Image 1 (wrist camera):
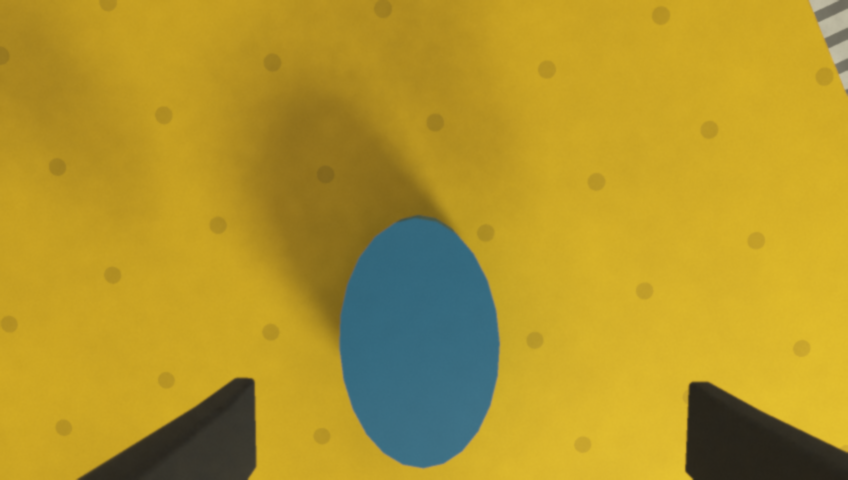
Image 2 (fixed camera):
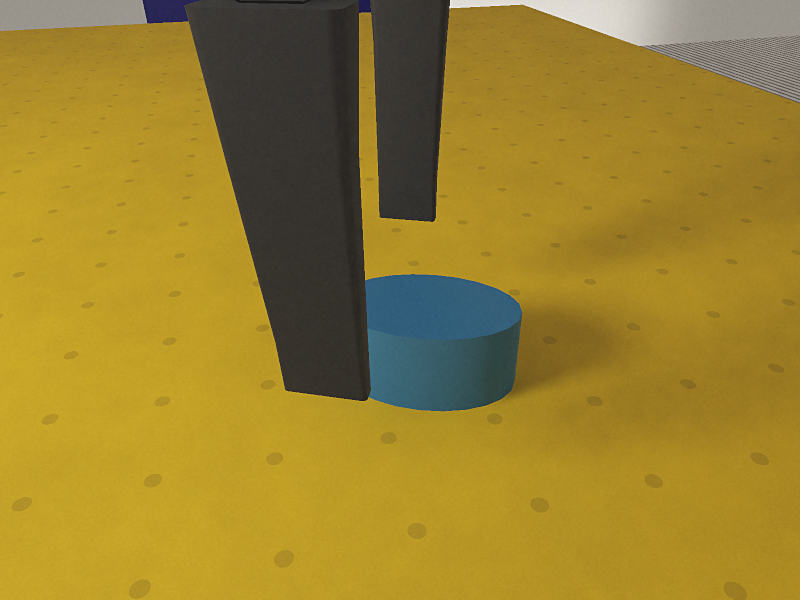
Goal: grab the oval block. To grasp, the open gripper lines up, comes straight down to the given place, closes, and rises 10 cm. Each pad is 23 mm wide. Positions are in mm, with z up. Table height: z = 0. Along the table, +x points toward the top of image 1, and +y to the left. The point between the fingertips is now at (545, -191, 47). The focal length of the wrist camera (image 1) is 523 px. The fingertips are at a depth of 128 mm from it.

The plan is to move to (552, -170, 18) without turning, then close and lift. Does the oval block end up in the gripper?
Yes.

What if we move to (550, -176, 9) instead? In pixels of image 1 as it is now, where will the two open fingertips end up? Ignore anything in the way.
(248, 357) and (581, 359)

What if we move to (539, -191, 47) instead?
(256, 447) and (685, 451)
